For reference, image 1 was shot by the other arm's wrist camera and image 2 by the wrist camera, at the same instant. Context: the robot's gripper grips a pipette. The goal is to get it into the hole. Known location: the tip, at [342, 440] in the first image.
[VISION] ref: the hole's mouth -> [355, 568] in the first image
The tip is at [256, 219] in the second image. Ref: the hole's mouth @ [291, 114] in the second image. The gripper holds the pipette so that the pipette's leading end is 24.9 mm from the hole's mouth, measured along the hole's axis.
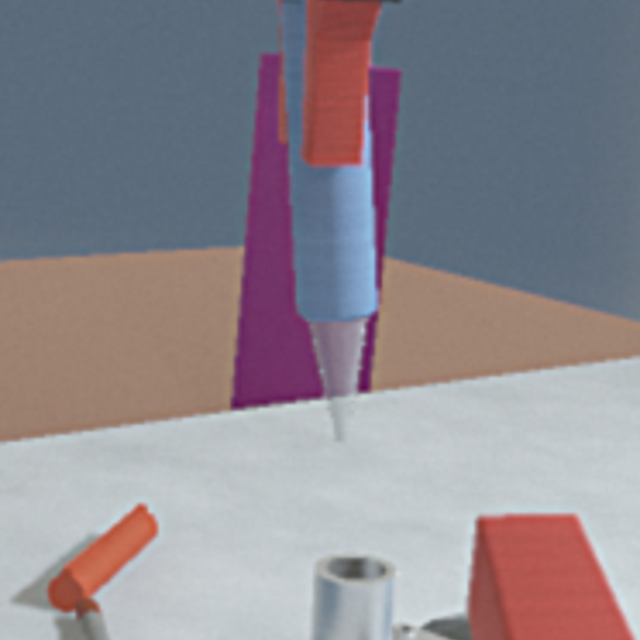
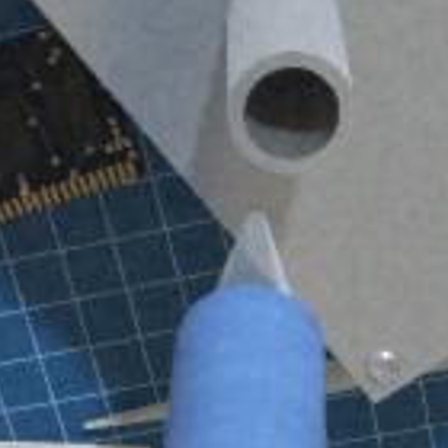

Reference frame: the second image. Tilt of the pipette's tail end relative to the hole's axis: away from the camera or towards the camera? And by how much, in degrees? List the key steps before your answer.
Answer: Tip at [256, 219]
30 mm back along its center line: [248, 370]
If it were straight, that would be at [261, 349]
The difference has a component of 20.9 px away from the camera
At about 8.8 px/mm, that's 20.9 / 8.8 = 2.4 mm
Its tail end leans asin(2.4 / 30) = 5° that way, so its tip points towards the camera
Answer: Away, 5 deg
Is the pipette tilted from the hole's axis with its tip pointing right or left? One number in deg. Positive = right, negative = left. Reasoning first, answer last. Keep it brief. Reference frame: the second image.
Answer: Tip at [256, 219]
30 mm back along its center line: [248, 370]
If it were straight, that would be at [261, 349]
The difference has a component of 14.5 px left
At about 10.11 px/mm, that's 14.5 / 10.11 = 1.4 mm
Its tail end leans asin(1.4 / 30) = 3° that way, so its tip points right
Answer: 3
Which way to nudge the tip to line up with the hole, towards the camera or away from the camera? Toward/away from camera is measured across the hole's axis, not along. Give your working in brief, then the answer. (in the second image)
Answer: The second image: tip at [256, 219], hole at [291, 114]
The first image: tip at [342, 440], hole at [355, 568]
Let g be the gap along the axis, d the offset away from the second image's camera, and s the offset to the right in the second image
s ≈ -5.1 mm
In the second image it looks 11.3 mm out along the axis: 0.36 g + 0.93 d + 0.03 s = 11.3
In the first image it looks 24.6 mm out along the axis: 0.93 g - 0.11 d - 0.36 s = 24.6
Solving: g = 24.8 mm, d = 2.7 mm
Answer: Towards
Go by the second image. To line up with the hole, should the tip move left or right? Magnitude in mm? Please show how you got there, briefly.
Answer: Tip at [256, 219], hole at [291, 114]
Gap along the axis ≈ 24.9 mm
Pushed straight in, it lands at [252, 136]
Its miss has a component of 40.5 px left
Scale that way ≈ 7.9 px/mm
Offset = 40.5 / 7.9 = 5.1 mm
Answer: Right, 5.1 mm
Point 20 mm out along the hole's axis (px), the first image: [361, 472]
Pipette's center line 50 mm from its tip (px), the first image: [331, 185]
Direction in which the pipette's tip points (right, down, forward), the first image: [0.07, 0.95, 0.30]
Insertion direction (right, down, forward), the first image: [-0.02, 0.94, 0.33]
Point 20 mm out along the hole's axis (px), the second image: [297, 177]
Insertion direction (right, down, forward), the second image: [0.00, -0.56, 0.83]
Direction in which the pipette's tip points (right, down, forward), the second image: [0.04, -0.63, 0.78]
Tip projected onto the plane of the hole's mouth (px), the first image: [335, 559]
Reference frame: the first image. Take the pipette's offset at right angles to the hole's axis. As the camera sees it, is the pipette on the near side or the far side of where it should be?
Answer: the far side
